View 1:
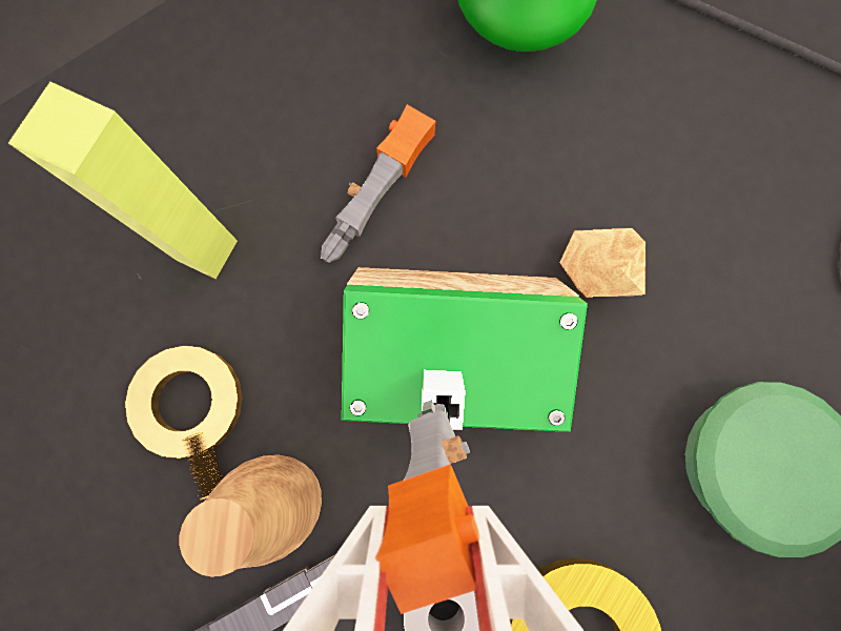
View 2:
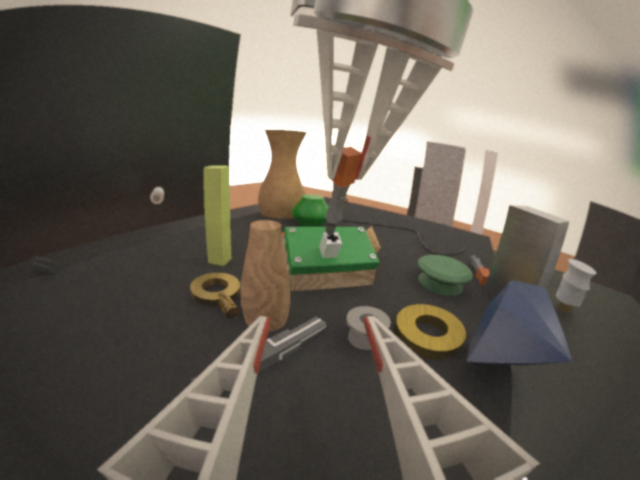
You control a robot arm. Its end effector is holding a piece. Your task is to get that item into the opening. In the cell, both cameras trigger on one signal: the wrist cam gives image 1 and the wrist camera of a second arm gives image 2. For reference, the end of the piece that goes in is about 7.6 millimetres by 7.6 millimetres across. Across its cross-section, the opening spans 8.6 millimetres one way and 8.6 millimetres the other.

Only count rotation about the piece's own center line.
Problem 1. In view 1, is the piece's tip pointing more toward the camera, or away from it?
Away

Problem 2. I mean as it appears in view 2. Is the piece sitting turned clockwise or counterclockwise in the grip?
Counterclockwise
